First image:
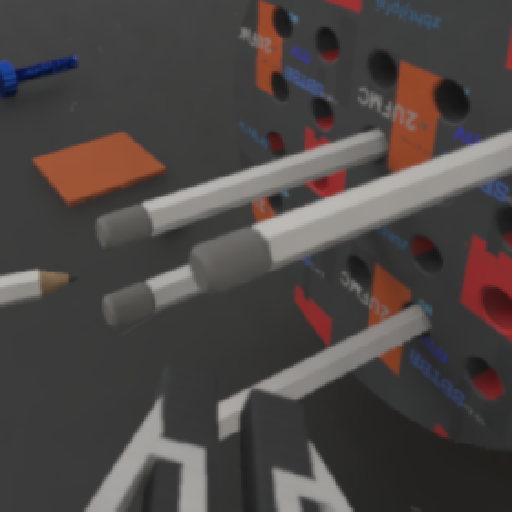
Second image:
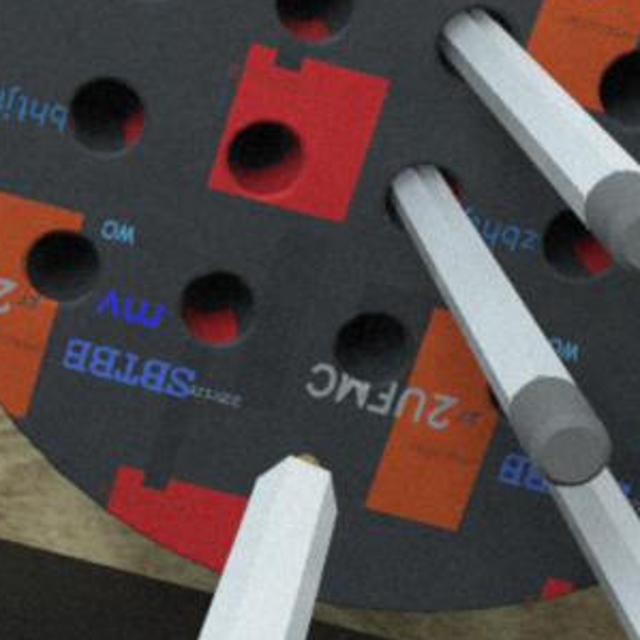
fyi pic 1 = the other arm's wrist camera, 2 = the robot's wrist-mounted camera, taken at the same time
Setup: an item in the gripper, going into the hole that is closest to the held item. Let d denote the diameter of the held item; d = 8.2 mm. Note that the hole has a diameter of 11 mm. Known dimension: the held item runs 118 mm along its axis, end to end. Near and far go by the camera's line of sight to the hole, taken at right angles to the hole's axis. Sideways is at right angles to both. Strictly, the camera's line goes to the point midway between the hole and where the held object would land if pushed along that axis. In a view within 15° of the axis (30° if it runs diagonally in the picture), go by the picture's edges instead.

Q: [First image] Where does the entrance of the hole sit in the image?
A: (316, 176)
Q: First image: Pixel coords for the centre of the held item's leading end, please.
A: (77, 276)
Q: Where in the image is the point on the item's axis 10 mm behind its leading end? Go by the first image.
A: (42, 283)
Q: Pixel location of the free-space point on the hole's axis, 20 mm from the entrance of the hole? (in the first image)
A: (268, 193)
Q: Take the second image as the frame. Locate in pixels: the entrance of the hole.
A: (265, 160)
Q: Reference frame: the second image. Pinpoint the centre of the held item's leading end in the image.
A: (309, 456)
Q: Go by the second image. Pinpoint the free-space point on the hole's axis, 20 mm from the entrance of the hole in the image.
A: (280, 202)
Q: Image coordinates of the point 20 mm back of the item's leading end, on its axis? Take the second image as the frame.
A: (285, 534)
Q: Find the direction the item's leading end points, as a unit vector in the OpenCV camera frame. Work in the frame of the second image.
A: [0.27, -0.21, 0.94]
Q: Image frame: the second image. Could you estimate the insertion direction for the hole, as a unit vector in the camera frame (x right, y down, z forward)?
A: [0.04, -0.28, 0.96]
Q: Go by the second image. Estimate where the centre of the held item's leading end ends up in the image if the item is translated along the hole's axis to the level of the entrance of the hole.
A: (238, 206)
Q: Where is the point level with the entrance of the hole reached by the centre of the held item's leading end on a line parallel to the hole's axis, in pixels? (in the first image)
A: (312, 193)
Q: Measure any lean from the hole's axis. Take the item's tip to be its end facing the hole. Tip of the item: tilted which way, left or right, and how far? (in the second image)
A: 11° to the right
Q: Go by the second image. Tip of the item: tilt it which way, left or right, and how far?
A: 11° to the left
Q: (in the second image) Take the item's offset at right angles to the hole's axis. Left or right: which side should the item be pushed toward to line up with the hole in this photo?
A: right
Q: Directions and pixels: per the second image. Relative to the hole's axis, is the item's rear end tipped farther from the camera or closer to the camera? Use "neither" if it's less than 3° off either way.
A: Closer
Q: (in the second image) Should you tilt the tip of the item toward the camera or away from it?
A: toward
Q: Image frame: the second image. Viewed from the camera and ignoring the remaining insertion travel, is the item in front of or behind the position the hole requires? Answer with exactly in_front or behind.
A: behind
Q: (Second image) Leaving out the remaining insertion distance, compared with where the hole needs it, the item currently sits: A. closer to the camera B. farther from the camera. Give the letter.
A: B
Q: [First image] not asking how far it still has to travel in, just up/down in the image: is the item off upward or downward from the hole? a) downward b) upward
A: a
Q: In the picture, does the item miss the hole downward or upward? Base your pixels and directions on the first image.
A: It misses downward in the picture.
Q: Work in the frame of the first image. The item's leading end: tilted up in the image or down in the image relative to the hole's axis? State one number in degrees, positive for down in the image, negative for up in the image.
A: 8
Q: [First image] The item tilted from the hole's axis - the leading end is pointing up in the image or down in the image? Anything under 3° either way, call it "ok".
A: Down
